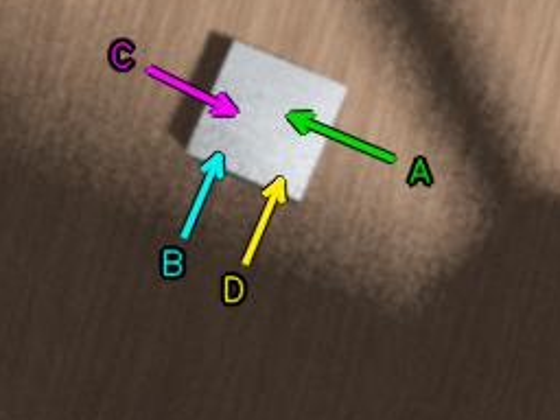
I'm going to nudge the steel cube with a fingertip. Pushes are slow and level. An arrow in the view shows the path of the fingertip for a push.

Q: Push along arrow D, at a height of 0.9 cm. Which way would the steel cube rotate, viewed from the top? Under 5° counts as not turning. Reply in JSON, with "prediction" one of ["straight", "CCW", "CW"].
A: {"prediction": "CCW"}
